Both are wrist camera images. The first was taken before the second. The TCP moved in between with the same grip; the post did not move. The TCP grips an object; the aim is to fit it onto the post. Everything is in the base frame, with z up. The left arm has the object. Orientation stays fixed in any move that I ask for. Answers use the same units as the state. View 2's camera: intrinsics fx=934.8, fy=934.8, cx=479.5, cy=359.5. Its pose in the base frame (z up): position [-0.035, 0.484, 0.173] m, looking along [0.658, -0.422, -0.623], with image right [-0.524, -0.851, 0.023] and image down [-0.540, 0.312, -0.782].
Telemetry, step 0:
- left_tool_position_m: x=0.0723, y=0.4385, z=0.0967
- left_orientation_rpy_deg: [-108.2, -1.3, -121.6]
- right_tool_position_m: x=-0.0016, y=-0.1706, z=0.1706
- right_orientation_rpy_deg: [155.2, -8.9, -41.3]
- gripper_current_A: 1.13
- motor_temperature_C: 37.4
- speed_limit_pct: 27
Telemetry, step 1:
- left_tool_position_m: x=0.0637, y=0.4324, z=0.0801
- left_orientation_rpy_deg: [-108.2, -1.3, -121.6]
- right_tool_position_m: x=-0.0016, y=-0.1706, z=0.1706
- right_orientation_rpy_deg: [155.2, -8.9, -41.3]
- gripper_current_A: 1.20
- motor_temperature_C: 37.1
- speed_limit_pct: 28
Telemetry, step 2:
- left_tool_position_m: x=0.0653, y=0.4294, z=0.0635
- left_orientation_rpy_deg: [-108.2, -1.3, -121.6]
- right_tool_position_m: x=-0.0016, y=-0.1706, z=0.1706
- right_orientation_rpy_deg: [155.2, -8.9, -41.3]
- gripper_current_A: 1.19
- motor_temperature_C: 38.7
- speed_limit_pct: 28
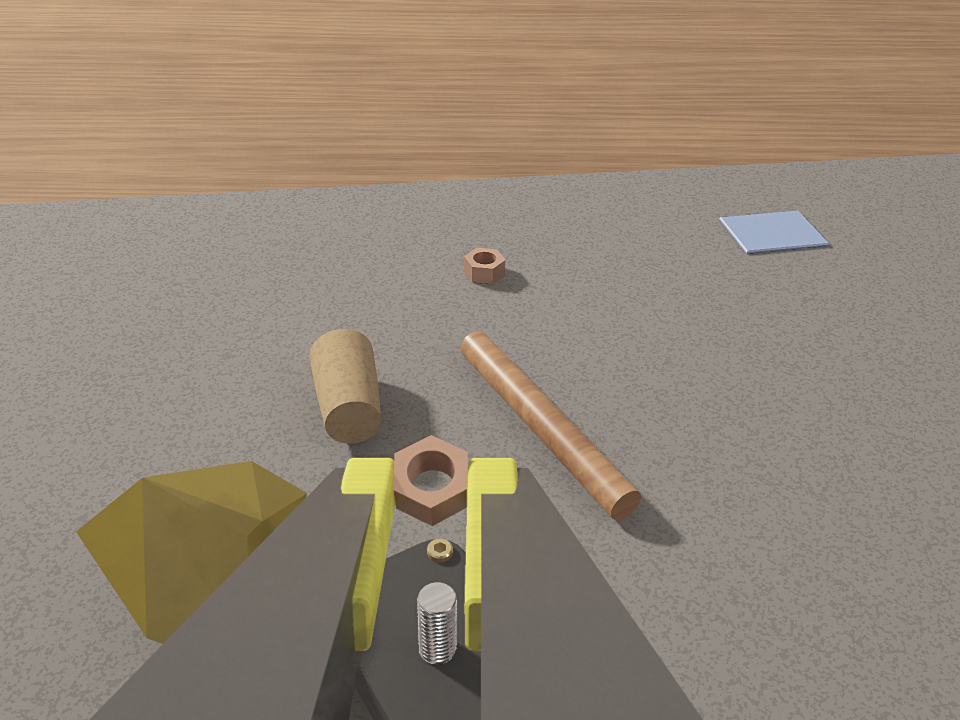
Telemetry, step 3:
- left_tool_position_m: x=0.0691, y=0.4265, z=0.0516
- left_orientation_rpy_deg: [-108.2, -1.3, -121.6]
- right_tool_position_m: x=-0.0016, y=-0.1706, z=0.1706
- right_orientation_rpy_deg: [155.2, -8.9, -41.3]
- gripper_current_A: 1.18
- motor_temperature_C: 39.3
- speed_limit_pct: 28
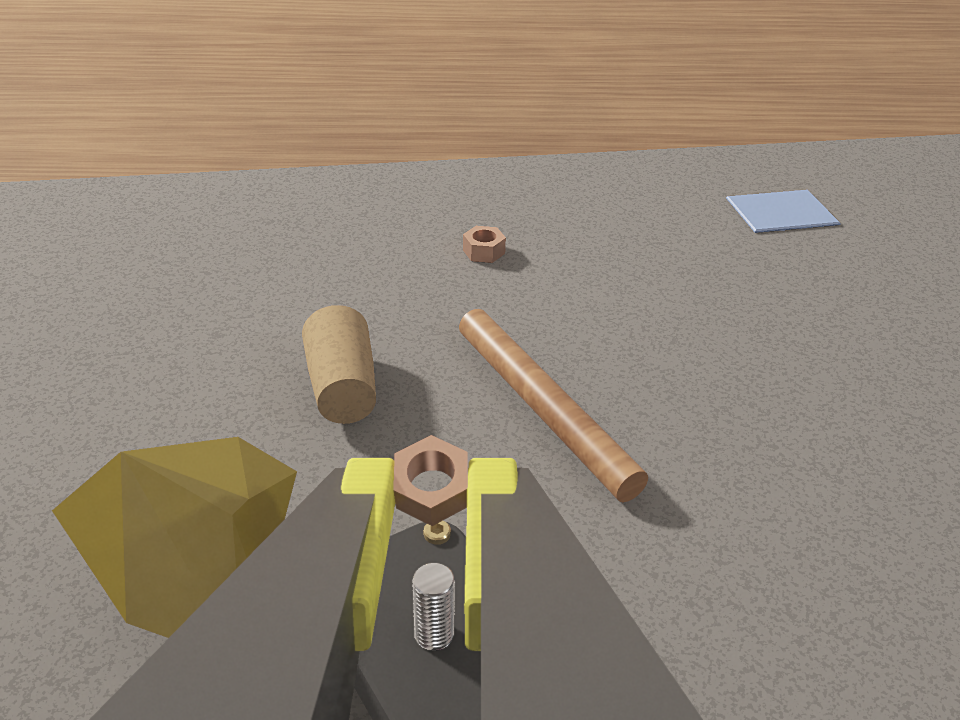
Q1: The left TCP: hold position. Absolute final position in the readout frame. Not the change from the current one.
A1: x=0.0691, y=0.4265, z=0.0516
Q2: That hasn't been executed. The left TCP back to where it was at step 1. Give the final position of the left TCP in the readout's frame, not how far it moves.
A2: x=0.0637, y=0.4324, z=0.0801
